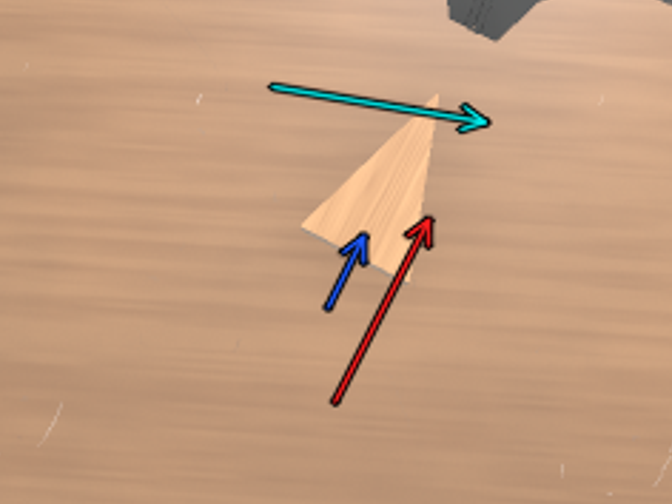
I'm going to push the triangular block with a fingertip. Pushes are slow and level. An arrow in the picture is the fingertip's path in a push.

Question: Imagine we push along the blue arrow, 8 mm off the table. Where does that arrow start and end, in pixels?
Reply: From (328, 307) to (363, 237)

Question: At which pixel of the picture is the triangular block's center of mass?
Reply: (382, 202)

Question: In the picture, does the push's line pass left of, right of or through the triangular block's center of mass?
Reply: Through it

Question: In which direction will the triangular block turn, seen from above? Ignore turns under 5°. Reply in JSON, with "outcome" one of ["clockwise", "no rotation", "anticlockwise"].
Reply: {"outcome": "no rotation"}
